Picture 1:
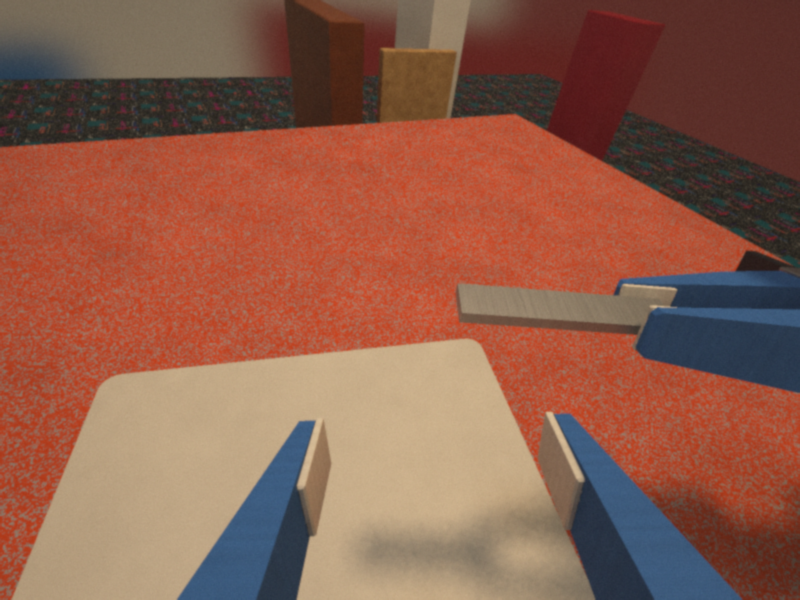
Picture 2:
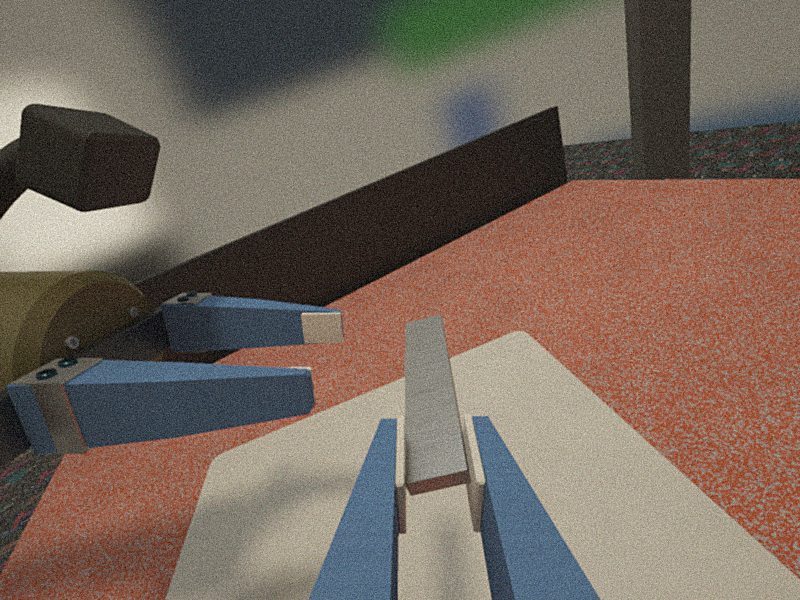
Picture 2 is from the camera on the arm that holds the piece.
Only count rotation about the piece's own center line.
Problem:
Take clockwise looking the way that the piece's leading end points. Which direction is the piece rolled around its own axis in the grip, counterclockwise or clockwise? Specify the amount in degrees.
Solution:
Counterclockwise, 16°
